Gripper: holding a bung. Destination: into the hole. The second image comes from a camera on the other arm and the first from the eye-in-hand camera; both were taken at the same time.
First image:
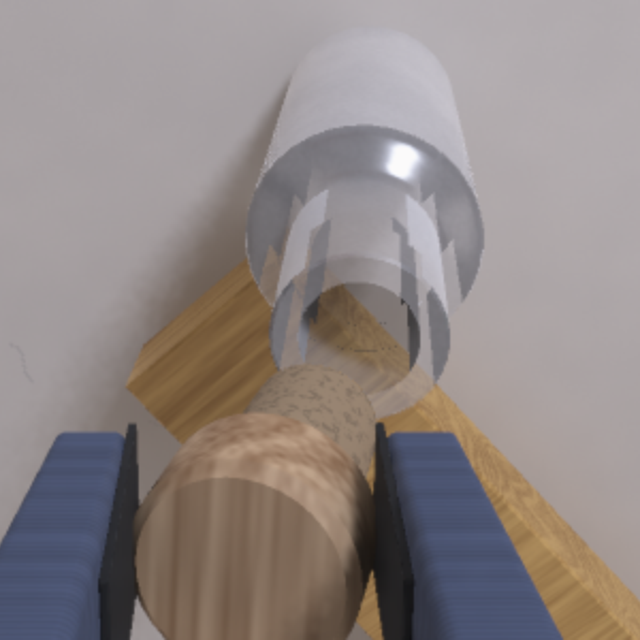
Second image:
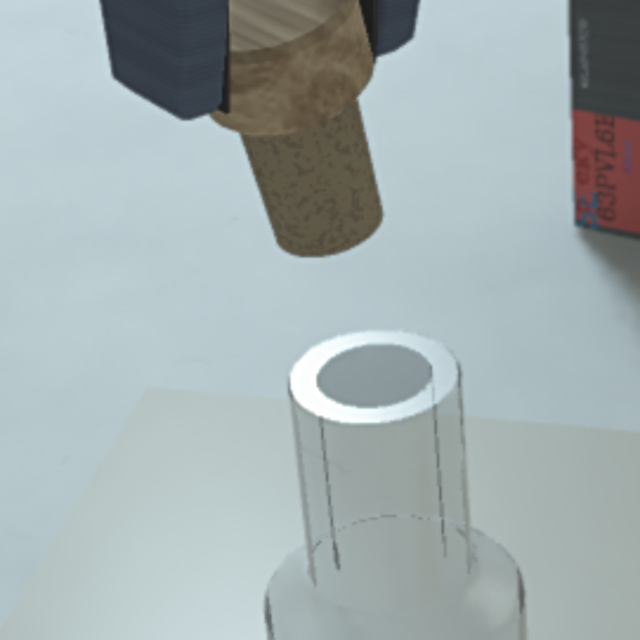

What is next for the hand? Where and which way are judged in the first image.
Swing the bung's rear end 9° right and 2° farther from the camera, pivoting on its tip. Move the bung 3.9 mm right. Then slide it straight in.
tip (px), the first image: (313, 424)
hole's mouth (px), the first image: (358, 339)
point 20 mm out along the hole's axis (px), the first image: (354, 425)
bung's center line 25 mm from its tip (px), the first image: (246, 563)
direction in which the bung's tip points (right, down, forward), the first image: [0.25, -0.20, 0.95]
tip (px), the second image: (329, 224)
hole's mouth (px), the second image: (374, 375)
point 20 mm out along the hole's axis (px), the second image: (360, 223)
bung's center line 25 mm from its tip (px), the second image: (272, 25)
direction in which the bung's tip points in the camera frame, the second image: [0.25, 0.73, 0.63]
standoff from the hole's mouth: 21.3 mm
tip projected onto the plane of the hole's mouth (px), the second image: (345, 386)
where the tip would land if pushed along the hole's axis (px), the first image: (324, 332)
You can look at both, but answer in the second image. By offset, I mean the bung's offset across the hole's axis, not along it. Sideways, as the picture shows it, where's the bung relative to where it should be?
Too far left
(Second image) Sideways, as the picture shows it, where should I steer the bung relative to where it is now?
Further right
